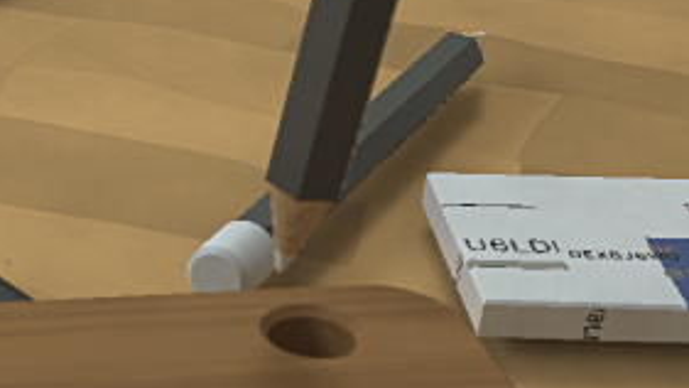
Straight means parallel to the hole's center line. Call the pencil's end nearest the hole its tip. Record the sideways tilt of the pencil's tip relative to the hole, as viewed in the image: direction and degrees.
Left, 6°

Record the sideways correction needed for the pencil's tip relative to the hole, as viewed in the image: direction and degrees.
Right, 6°

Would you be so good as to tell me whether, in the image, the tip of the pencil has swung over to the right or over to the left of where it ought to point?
It has swung 6° over to the left.

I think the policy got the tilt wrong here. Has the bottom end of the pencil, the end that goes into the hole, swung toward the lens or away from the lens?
away

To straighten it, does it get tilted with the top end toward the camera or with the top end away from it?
Top away

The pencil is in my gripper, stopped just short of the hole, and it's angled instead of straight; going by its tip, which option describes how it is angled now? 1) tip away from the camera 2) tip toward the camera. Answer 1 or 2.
1

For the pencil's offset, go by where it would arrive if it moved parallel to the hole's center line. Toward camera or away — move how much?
6.8 mm toward the camera.

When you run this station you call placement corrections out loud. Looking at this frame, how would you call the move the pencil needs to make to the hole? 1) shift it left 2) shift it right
2

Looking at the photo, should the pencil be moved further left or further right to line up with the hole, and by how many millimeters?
Further right, 5.2 mm

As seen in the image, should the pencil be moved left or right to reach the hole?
Right
